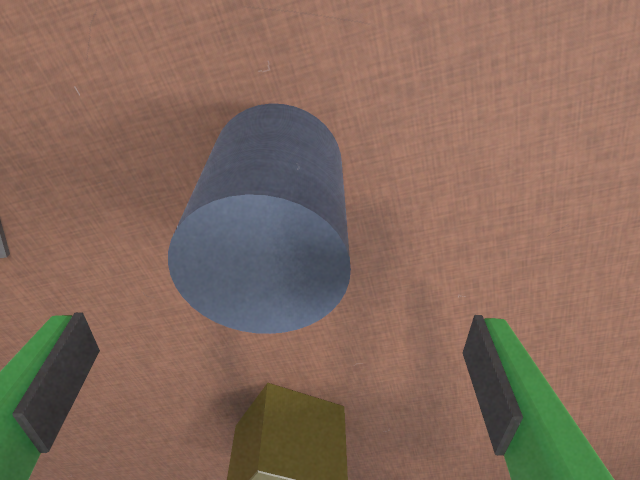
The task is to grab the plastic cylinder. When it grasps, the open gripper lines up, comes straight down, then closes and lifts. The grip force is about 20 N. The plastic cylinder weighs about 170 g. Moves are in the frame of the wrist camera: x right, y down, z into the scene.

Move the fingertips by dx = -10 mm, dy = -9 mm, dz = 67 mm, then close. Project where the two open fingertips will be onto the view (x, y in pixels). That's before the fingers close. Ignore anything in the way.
(152, 275) and (387, 277)

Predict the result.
It slips out as the fingers close.
